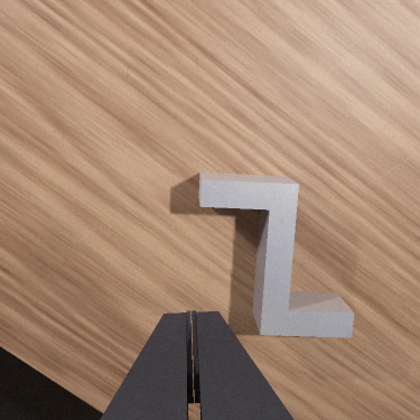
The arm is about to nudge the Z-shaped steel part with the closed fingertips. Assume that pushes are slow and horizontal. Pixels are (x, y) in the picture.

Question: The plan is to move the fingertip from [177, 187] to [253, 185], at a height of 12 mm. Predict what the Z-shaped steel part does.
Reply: It slides, and turns clockwise by about 25° (seen from above).

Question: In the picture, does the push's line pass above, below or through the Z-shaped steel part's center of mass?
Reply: Above it

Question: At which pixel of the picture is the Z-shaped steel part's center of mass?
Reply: [273, 253]

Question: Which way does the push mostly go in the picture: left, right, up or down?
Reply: right
